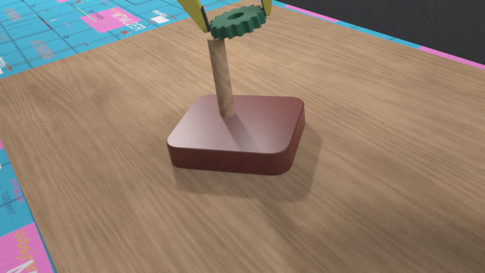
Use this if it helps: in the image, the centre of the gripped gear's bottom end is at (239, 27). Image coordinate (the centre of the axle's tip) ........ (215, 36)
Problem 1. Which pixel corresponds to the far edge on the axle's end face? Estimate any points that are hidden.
(214, 33)
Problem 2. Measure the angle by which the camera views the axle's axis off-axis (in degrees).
70
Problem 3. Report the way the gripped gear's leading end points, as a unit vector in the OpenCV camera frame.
[0.28, 0.82, 0.50]
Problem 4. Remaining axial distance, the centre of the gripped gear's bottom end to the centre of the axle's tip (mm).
4 mm
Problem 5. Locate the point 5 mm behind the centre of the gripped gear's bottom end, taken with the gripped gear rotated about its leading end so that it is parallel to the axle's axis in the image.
(238, 20)
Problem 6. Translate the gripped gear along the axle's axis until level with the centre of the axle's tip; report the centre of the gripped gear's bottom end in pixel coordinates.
(239, 33)
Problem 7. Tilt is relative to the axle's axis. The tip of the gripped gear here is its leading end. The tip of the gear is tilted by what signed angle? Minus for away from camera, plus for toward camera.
+2°
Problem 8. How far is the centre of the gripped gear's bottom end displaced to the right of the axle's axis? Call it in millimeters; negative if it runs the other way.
+16
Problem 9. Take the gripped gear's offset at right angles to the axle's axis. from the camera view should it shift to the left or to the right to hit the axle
to the left
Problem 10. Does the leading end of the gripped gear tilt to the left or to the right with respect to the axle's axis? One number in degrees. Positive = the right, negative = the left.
+9
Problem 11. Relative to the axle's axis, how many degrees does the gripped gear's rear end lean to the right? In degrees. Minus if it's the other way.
-9
